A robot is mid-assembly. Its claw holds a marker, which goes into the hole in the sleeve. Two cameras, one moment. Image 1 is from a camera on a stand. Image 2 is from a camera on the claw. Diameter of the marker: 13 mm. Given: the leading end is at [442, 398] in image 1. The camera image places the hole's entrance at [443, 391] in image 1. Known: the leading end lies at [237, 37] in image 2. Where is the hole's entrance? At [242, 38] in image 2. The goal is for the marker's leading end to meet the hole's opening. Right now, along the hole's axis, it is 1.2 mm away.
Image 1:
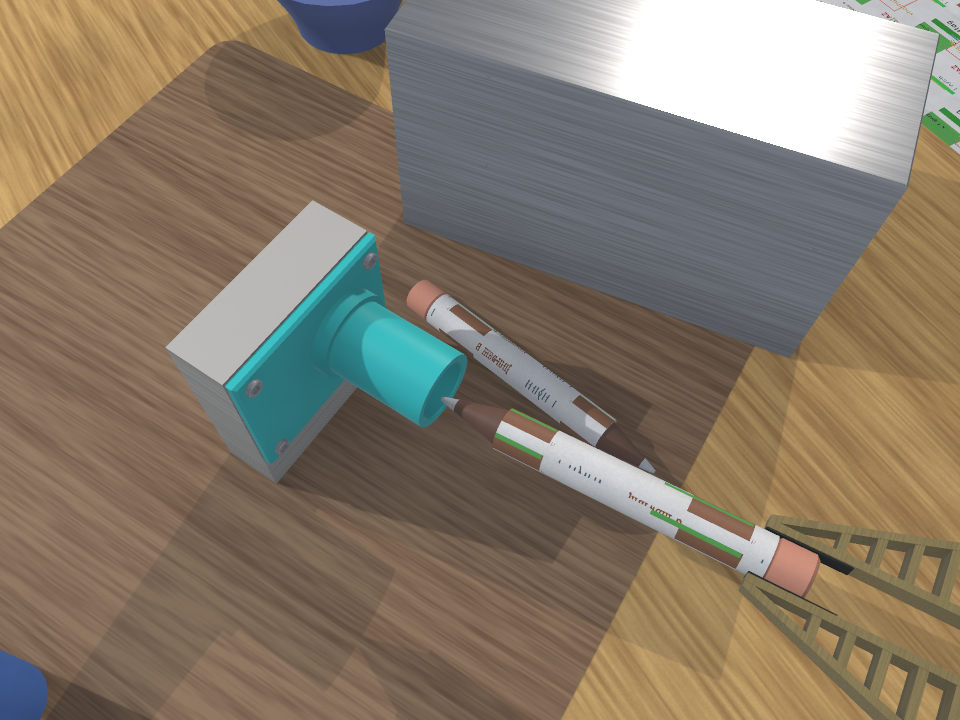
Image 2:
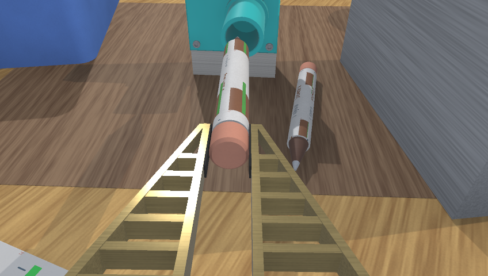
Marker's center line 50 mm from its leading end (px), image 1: [594, 473]
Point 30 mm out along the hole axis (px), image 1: [528, 442]
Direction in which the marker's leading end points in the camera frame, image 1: [-0.87, -0.40, 0.29]
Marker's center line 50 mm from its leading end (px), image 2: [234, 74]
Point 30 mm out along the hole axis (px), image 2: [237, 61]
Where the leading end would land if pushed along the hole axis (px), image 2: [237, 36]
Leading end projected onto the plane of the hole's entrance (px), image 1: [438, 396]

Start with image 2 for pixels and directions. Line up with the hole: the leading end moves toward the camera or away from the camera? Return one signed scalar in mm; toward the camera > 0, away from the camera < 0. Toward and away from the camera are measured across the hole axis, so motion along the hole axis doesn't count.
-0.2

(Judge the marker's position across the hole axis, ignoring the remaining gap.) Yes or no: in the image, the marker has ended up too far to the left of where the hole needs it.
Yes

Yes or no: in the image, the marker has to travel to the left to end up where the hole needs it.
No

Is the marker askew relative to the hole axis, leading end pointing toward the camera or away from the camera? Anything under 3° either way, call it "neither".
Away

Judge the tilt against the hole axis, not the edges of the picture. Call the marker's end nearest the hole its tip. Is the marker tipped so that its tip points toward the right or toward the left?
Its tip points toward the left.
